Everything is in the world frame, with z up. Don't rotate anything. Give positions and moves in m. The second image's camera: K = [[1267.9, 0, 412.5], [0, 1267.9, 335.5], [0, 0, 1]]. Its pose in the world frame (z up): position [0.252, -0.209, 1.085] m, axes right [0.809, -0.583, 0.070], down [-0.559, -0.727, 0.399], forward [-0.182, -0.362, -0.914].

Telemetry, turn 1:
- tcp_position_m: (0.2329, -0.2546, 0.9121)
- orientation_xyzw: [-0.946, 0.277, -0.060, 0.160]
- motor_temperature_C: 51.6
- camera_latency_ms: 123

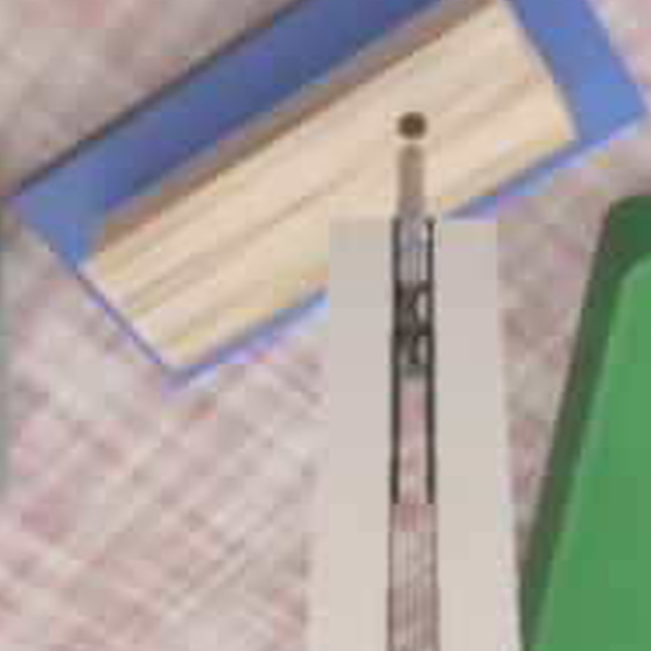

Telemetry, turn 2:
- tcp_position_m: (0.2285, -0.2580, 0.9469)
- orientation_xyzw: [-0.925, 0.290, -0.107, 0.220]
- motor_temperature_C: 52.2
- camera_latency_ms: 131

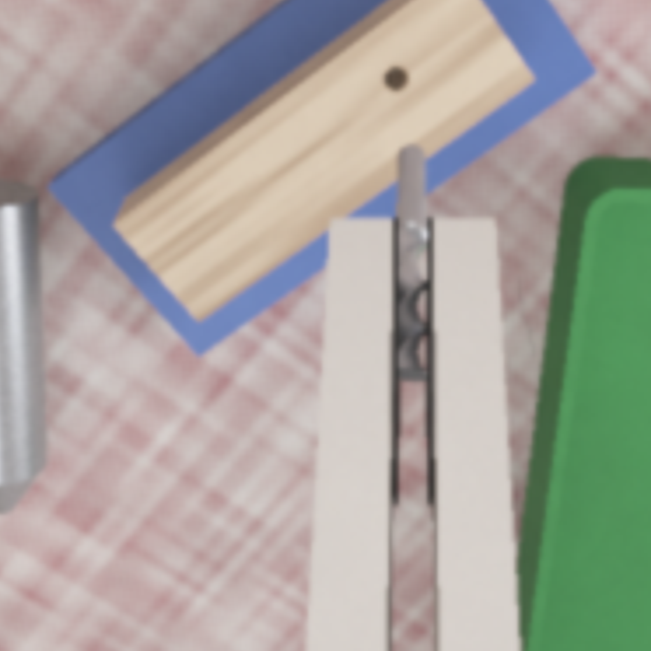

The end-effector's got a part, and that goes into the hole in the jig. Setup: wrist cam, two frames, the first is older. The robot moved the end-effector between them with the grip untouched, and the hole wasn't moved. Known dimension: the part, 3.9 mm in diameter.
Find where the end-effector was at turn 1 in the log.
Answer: (0.2329, -0.2546, 0.9121)
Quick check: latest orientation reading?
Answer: [-0.925, 0.290, -0.107, 0.220]
